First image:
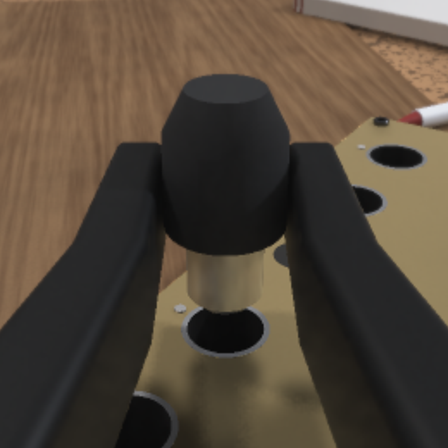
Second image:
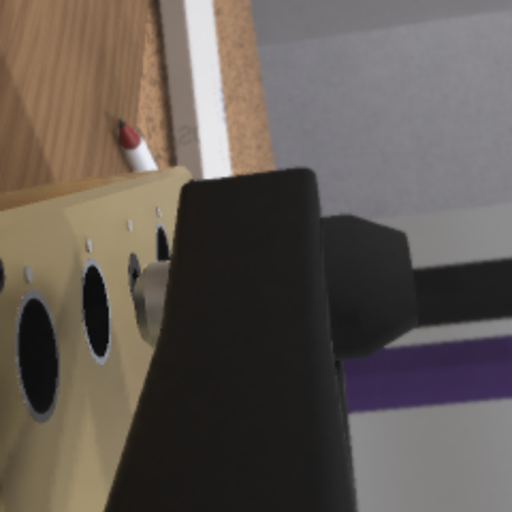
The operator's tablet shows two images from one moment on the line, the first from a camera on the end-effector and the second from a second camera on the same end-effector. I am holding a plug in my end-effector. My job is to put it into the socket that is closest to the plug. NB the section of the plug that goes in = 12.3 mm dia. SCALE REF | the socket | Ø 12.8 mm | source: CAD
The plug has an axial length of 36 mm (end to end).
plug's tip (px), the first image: (224, 297)
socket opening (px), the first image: (225, 328)
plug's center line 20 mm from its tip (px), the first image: (225, 188)
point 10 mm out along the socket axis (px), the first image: (225, 277)
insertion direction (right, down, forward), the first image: [0.00, 0.92, 0.38]
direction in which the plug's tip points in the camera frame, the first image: [0.00, 0.92, 0.38]
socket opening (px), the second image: (96, 311)
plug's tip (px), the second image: (141, 308)
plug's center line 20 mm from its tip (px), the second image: (287, 292)
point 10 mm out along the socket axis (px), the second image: (167, 303)
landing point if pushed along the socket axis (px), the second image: (95, 314)
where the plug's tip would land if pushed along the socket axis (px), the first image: (224, 330)
